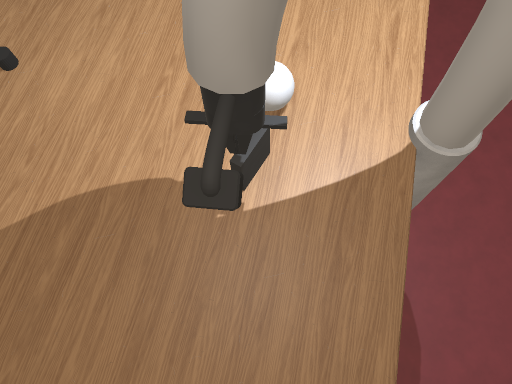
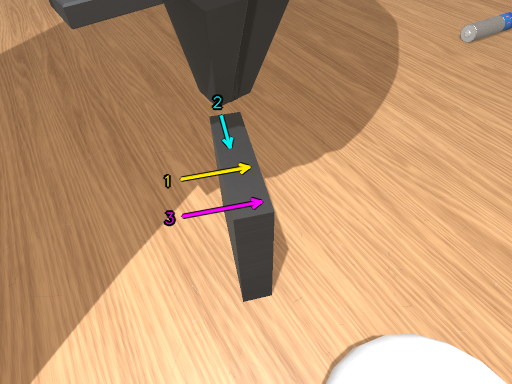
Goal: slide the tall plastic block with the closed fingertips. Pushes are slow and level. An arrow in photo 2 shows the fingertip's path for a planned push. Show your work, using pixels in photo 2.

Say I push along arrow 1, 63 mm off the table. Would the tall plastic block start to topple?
Center of mass: (241, 209)
Path: (181, 179) to (248, 167)
The push is 63 mm up, and the edge of the base is 8 mm past the center of mass.
Tipping takes table friction over about 0.1, and most tables have more.
Answer: Yes.
